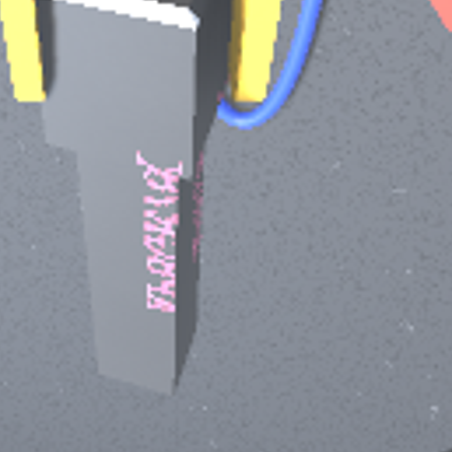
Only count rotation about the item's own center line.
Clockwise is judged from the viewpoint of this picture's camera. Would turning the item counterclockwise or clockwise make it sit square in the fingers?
counterclockwise
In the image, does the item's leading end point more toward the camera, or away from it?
away
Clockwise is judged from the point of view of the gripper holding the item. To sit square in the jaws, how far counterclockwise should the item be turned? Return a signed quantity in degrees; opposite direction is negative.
18
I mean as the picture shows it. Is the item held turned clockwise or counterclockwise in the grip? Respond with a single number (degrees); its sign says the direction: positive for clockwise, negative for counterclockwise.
18
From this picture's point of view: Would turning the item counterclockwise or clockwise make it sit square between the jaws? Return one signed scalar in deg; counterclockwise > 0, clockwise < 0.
18
